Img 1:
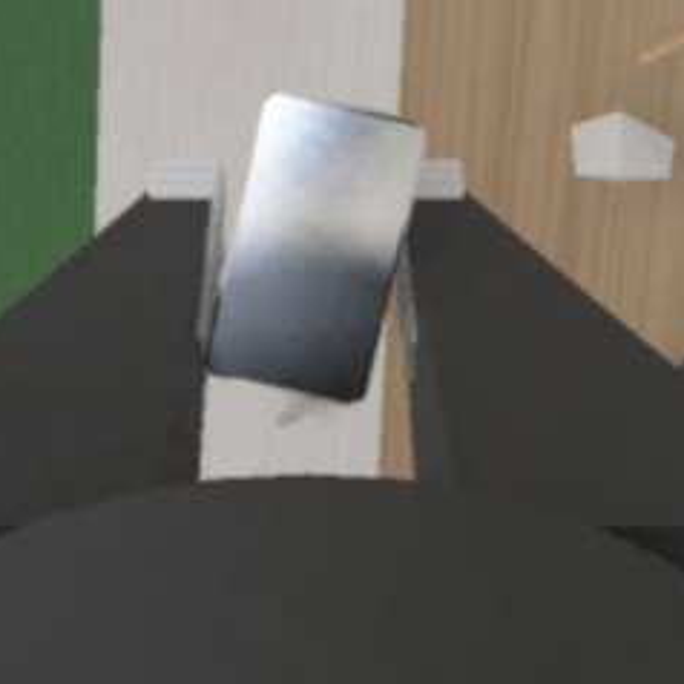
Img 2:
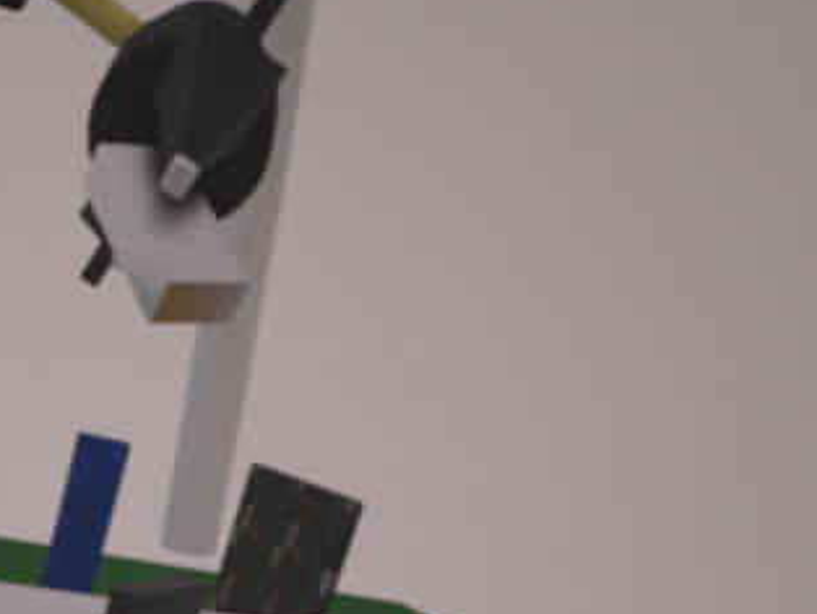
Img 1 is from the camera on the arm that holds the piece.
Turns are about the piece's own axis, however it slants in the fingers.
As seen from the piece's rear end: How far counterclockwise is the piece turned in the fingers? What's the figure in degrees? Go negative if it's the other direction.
-13
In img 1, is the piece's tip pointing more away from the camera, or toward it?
Away
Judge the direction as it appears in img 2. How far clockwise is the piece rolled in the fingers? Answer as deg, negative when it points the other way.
-13
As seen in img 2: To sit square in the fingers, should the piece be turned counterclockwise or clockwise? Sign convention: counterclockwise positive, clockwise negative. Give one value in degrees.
-13
